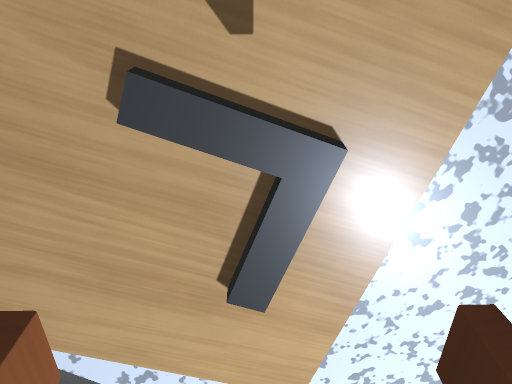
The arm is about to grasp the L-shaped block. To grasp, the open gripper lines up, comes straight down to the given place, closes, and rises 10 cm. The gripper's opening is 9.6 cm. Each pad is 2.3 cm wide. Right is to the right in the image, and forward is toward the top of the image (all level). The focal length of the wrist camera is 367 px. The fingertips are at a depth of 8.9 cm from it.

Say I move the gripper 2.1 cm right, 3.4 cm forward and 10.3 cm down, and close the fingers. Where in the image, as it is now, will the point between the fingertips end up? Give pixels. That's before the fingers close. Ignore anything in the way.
(294, 99)

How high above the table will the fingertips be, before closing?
0.4 cm

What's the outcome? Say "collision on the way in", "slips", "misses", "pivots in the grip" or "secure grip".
collision on the way in

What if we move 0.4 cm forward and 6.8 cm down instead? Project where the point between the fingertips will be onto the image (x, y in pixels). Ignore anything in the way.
(248, 197)

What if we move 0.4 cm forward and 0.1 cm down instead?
(249, 328)

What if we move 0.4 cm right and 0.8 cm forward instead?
(266, 318)

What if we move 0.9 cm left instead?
(211, 343)
